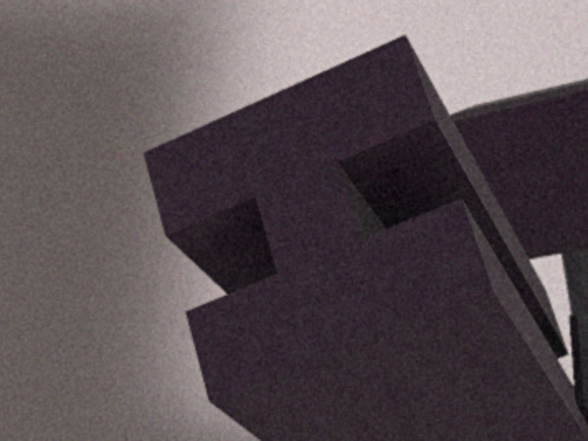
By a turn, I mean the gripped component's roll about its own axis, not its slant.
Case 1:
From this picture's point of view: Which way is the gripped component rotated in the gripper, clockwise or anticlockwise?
anticlockwise

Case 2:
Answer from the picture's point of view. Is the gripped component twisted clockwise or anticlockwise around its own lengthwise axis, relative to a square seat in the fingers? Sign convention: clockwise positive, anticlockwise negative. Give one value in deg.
-14

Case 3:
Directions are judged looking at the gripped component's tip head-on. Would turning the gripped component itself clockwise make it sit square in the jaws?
yes
